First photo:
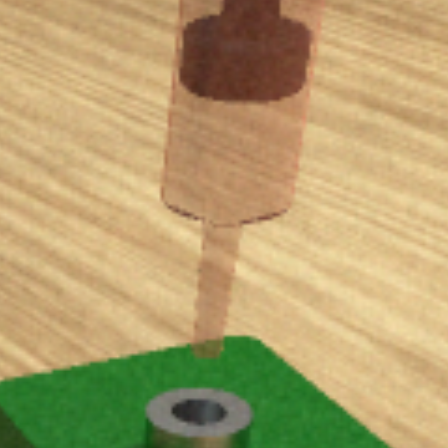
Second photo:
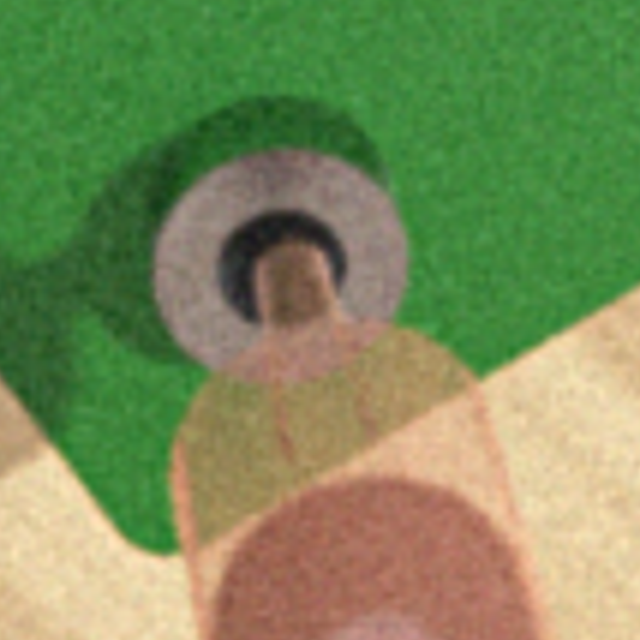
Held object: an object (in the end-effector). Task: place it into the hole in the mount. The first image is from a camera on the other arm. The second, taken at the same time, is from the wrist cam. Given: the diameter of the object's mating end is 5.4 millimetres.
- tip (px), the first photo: (206, 352)
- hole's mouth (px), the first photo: (199, 411)
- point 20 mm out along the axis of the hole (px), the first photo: (212, 285)
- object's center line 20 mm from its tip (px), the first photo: (223, 222)
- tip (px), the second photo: (291, 273)
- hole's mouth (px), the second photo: (281, 269)
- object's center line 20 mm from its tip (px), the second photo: (327, 434)
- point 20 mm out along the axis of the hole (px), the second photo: (307, 412)
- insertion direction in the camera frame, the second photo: [-0.02, -0.57, 0.82]
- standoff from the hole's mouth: 8 mm
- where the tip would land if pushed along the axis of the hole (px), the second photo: (280, 219)
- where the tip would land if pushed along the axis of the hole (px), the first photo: (201, 401)
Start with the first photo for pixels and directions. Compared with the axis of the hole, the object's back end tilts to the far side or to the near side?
near side
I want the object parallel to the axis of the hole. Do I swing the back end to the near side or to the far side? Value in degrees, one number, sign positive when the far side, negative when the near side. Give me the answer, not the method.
2
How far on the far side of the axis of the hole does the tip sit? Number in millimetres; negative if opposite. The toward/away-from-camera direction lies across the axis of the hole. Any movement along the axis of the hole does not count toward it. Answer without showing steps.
3
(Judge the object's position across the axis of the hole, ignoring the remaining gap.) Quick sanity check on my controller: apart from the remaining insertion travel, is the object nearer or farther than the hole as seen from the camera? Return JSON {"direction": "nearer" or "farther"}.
{"direction": "farther"}
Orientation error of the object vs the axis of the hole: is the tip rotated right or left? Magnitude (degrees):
1° left
